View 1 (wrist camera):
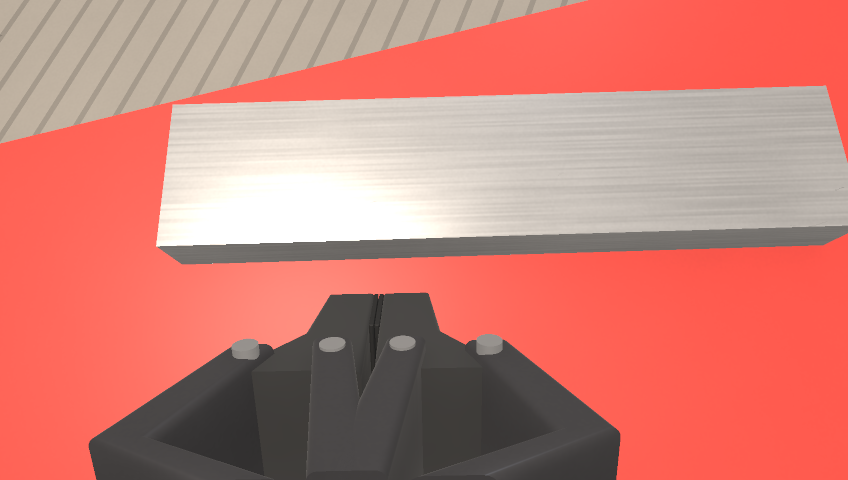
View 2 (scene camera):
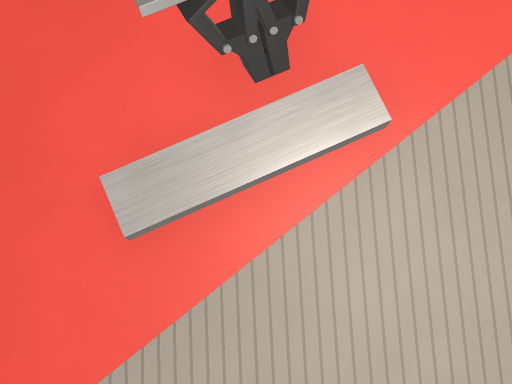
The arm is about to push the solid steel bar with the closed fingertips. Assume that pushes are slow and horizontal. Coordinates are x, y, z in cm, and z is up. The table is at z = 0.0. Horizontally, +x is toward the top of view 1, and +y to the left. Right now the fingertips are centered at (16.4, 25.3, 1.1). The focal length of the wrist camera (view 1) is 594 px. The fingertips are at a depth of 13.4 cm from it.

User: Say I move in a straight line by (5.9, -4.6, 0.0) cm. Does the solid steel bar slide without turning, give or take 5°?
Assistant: Yes
